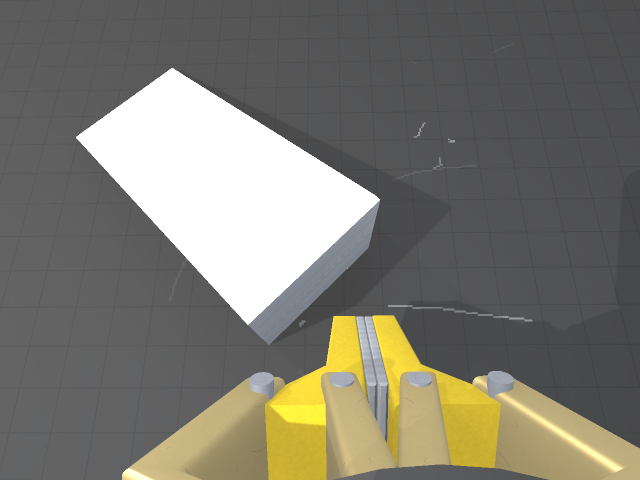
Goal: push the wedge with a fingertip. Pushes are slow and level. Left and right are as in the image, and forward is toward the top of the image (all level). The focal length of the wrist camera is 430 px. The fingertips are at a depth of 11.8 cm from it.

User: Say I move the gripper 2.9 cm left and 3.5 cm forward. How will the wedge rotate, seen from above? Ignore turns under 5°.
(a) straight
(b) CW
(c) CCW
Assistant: a
